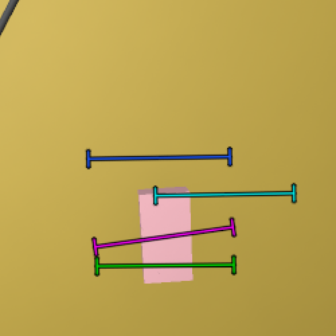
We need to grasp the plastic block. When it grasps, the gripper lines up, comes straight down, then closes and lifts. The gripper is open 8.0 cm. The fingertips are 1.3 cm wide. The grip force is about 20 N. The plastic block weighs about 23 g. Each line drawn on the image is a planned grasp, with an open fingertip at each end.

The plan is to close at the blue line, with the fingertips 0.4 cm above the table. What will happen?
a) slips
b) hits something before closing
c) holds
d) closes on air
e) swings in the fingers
d
